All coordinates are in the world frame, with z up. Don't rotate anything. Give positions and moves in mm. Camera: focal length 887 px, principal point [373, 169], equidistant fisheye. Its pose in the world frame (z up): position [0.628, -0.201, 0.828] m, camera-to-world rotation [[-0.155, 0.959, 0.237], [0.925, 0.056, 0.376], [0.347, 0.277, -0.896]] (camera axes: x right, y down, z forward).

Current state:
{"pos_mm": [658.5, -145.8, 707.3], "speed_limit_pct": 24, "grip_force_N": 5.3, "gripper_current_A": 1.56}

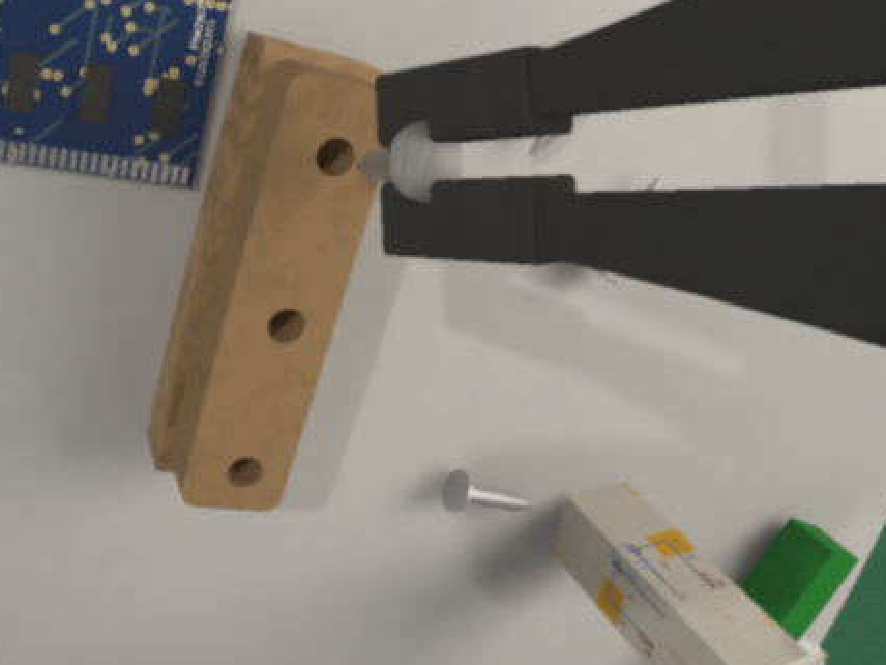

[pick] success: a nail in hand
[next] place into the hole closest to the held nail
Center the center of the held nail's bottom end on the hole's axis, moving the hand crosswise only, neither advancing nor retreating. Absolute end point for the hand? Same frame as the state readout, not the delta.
[657.7, -149.0, 707.3]
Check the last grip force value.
5.3 N
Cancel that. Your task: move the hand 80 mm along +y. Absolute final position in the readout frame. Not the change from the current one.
[658.5, -65.8, 707.3]
